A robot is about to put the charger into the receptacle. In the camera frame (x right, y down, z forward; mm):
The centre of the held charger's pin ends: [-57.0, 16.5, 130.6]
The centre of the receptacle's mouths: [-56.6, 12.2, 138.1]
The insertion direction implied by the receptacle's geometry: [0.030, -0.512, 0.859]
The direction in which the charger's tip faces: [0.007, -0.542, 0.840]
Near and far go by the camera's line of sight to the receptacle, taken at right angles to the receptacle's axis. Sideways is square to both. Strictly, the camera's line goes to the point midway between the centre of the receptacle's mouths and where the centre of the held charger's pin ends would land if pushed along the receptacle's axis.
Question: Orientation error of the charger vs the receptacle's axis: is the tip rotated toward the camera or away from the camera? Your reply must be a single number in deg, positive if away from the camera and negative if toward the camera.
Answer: -0.9

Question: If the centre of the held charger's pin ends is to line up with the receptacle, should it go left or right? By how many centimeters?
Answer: right, 0.02 cm

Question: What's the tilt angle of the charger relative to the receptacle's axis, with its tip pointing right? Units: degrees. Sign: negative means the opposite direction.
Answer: -2.3
